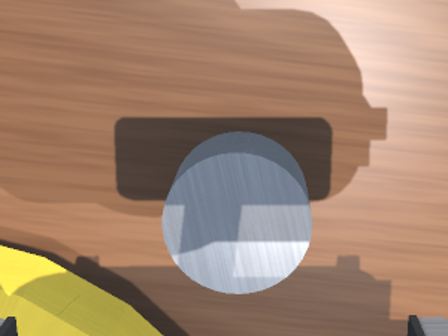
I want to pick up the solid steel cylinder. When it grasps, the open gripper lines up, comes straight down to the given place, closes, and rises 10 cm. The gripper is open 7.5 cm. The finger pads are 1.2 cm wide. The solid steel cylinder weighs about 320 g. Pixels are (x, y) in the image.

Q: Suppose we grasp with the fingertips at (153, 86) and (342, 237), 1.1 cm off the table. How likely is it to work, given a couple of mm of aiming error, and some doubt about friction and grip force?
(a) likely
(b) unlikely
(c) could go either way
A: c
